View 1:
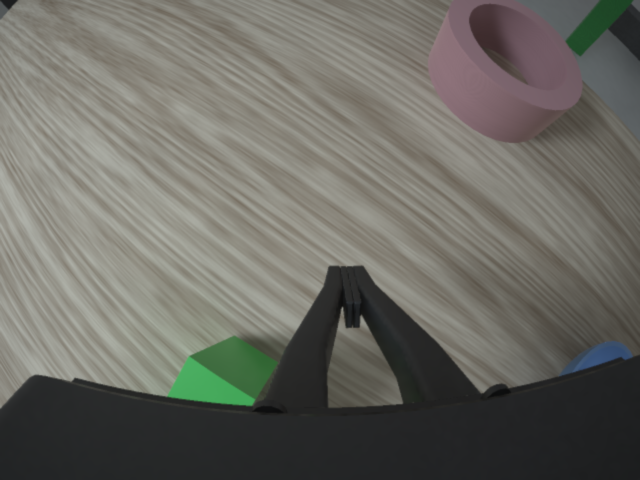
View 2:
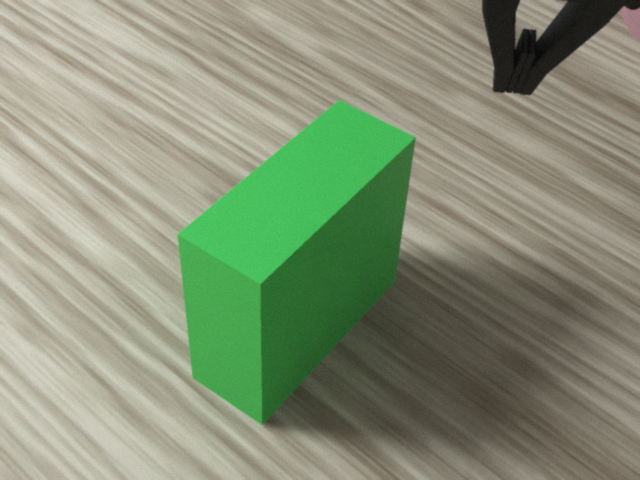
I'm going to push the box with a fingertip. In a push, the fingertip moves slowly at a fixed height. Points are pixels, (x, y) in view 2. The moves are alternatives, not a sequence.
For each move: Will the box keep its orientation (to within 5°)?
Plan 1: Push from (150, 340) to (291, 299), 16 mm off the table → No.
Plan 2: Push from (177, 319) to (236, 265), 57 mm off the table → Yes.
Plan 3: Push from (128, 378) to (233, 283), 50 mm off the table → Yes.
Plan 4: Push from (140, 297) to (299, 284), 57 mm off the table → No.
